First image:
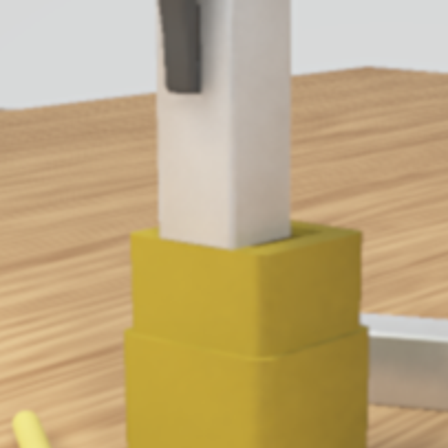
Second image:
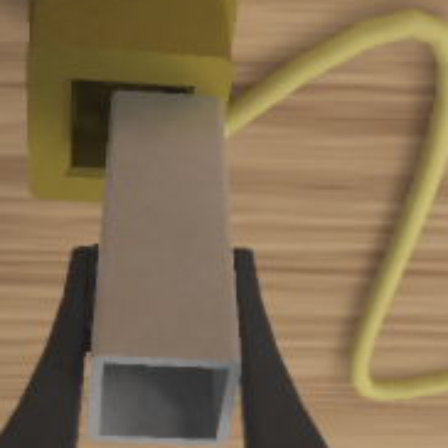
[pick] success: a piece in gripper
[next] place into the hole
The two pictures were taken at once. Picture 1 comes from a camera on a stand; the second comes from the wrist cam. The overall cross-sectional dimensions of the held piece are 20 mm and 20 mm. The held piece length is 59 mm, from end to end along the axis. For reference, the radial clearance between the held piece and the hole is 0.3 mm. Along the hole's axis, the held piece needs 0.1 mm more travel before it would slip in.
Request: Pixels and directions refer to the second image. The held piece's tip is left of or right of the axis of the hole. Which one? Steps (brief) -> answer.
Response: Tip at (163, 136), hole at (125, 133)
Gap along the axis ≈ 0.1 mm
Pushed straight in, it lands at (163, 136)
Its miss has a component of 38.4 px right
Scale that way ≈ 5.38 px/mm
Offset = 38.4 / 5.38 = 7.1 mm
Answer: right

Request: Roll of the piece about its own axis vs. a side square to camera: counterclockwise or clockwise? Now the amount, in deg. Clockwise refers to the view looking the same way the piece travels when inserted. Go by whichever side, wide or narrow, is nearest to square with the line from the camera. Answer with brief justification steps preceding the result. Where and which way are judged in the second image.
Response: Across its tip, its midline runs from (110, 133) to (217, 139)
Square to the camera, that would run from (110, 136) to (217, 137)
So it's rolled about 4° clockwise
Answer: clockwise, 4 degrees

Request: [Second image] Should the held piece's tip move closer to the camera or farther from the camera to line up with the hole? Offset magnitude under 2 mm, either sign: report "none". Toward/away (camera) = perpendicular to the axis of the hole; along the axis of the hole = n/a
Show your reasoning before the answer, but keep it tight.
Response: The second image: tip at (163, 136), hole at (125, 133)
The first image: tip at (225, 236), hole at (247, 232)
Let g be the gap along the axis, d the offset away from the second image's camera, and s the offset to the right in the second image
s ≈ 7.1 mm
In the second image it looks 0.2 mm out along the axis: 0.62 g + 0.78 d - 0.03 s = 0.2
In the first image it looks -0.9 mm out along the axis: 0.98 g + 0.11 d - 0.15 s = -0.9
Solving: g = 0.1 mm, d = 0.4 mm
Answer: none

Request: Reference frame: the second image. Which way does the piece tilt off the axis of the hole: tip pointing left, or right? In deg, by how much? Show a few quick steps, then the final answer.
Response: Tip at (163, 136)
50 mm back along its center line: (162, 353)
If it were straight, that would be at (162, 353)
The difference has a component of 0.0 px right
At about 6.92 px/mm, that's 0.0 / 6.92 = 0.0 mm
Its back end leans asin(0.0 / 50) = 0° that way
Answer: 0 degrees

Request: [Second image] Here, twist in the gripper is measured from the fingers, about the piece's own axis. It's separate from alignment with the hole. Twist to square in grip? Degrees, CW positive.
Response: -4°

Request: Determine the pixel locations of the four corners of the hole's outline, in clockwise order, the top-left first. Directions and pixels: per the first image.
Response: (177, 232), (240, 219), (316, 231), (255, 245)

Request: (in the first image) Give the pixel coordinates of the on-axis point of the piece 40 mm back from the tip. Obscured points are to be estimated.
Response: (223, 37)

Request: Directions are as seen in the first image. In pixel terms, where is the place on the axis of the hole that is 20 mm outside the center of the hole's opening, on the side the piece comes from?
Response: (247, 136)

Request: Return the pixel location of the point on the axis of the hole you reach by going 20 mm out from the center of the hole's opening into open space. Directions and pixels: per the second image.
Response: (121, 206)

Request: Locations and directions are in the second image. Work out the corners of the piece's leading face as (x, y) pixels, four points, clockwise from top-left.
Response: (111, 89), (223, 96), (211, 179), (108, 174)

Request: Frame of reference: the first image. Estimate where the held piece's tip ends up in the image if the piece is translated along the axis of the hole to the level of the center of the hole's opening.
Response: (225, 236)

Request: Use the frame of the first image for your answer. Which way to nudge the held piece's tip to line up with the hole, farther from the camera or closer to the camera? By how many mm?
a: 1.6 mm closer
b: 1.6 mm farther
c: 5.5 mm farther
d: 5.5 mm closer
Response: c

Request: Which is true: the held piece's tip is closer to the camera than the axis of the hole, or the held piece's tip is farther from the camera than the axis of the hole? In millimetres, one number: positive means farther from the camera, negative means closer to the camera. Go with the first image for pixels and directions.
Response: -5.5

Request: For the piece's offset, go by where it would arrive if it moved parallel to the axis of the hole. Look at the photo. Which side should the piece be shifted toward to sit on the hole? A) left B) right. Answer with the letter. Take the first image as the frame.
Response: B

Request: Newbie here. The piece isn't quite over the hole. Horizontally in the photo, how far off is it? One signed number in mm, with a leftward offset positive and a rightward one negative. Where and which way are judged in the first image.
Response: +4.6 mm
